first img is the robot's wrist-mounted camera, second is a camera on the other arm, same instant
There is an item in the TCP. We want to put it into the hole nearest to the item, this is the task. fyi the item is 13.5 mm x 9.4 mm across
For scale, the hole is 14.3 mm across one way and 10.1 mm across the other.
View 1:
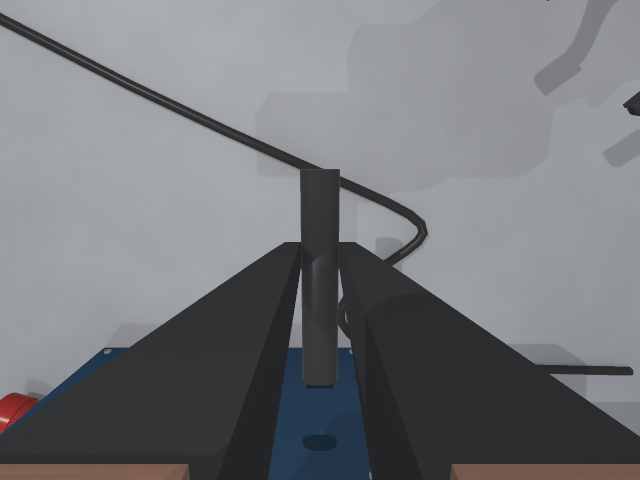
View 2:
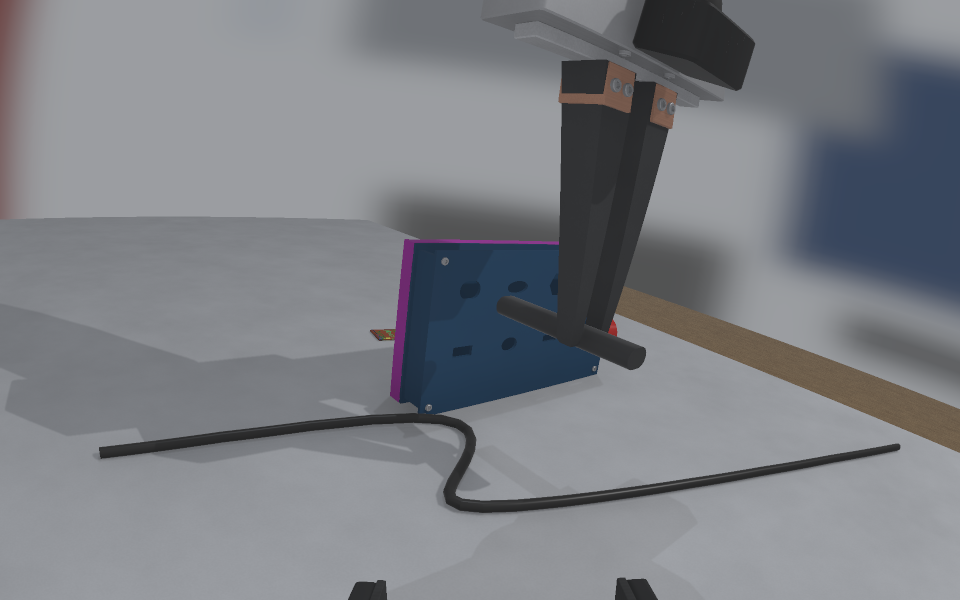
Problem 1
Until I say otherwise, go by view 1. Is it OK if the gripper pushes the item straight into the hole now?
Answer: Yes. It's lined up and straight, so slide it straight in.
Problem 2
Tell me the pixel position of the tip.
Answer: [320, 377]
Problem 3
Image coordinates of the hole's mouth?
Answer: [319, 440]
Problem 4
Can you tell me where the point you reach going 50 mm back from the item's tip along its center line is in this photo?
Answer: [320, 253]
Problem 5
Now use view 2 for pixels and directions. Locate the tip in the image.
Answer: [506, 304]
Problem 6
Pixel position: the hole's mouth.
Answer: [470, 290]
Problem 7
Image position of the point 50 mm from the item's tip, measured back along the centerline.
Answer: [582, 336]
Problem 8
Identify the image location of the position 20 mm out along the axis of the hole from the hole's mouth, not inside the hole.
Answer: [494, 300]
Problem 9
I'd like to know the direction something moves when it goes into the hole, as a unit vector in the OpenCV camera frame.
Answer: [-0.64, -0.26, 0.72]
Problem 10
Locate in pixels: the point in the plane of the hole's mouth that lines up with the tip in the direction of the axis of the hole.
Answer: [470, 290]
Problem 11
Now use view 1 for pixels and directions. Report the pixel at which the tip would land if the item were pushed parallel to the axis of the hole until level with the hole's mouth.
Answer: [319, 440]
